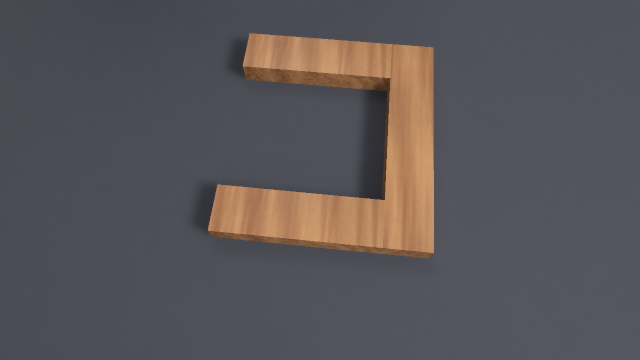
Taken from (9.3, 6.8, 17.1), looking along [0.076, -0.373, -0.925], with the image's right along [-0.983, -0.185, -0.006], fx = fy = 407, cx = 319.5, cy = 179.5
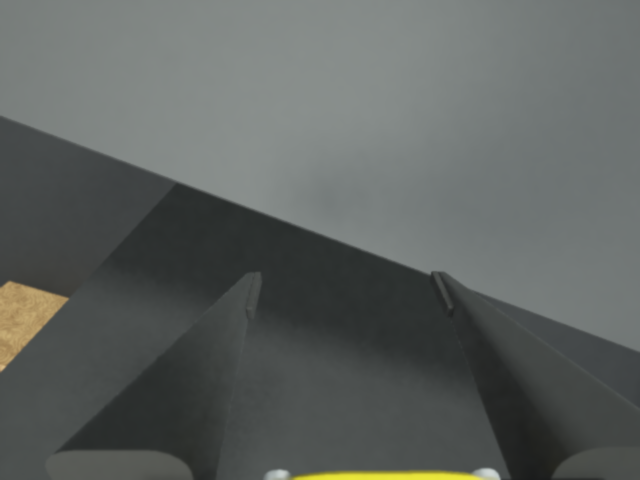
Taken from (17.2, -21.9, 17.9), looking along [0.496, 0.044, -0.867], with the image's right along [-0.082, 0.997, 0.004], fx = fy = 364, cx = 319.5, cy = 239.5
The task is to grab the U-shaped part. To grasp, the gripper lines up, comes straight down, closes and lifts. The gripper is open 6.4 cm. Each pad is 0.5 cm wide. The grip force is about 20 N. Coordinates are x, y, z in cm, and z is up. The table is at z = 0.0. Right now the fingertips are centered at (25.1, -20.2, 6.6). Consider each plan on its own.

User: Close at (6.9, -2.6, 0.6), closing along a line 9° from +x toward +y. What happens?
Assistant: It's held firmly, and lifts cleanly.

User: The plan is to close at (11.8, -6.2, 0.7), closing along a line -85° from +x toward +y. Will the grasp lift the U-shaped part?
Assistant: Yes.

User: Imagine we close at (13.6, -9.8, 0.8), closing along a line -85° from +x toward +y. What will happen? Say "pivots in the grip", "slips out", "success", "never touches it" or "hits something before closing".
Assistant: hits something before closing

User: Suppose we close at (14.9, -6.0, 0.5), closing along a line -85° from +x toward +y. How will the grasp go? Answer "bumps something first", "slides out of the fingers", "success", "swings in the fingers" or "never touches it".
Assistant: success

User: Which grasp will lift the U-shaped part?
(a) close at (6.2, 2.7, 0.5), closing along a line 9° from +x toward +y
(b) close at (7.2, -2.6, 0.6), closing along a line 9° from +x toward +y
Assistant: (b)
